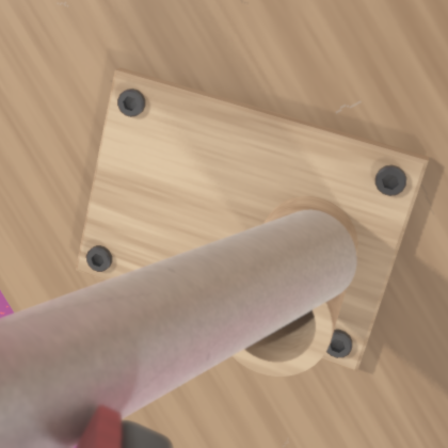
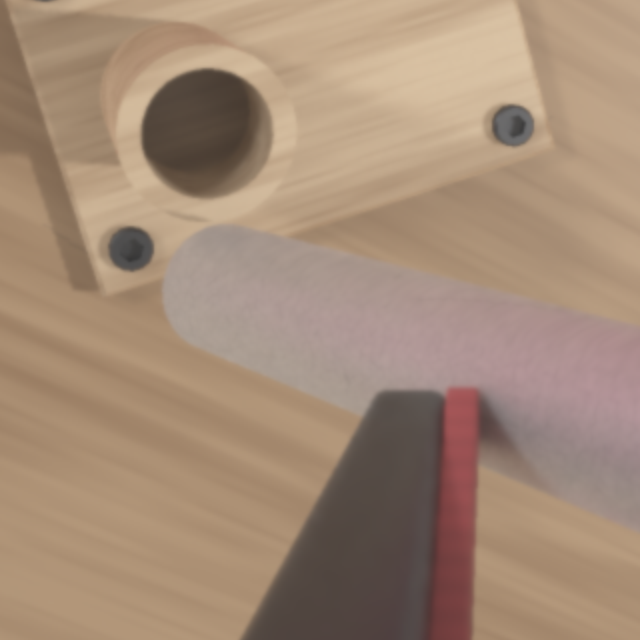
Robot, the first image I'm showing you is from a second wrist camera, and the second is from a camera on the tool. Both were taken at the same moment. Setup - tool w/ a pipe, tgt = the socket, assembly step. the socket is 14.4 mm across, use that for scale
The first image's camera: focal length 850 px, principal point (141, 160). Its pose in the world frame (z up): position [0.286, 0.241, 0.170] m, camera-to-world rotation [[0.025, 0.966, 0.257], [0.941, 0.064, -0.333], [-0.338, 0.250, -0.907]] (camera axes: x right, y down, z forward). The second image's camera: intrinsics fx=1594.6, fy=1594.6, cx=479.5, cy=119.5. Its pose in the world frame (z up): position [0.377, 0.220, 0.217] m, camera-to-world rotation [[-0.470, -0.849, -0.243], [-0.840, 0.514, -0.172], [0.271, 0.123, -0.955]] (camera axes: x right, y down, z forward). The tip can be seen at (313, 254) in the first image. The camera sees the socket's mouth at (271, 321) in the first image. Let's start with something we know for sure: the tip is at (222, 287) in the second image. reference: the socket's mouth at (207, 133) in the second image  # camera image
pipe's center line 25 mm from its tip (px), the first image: (226, 294)
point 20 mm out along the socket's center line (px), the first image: (243, 381)
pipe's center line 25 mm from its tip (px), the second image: (334, 324)
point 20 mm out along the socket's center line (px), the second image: (230, 160)
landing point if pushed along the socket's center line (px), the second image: (217, 277)
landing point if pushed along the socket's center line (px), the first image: (318, 243)
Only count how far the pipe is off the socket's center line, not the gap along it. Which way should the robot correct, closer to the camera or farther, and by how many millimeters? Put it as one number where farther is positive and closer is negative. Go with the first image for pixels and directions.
+16 mm
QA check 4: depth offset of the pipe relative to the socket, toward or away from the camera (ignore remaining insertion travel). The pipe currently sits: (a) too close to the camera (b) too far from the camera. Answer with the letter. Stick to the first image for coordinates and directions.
a
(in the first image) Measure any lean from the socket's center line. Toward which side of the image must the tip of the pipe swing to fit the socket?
Left
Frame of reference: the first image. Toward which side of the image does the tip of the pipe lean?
Right
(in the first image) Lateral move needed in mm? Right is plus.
-2 mm
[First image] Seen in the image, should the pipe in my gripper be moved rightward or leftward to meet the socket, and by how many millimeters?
Leftward, 2 mm
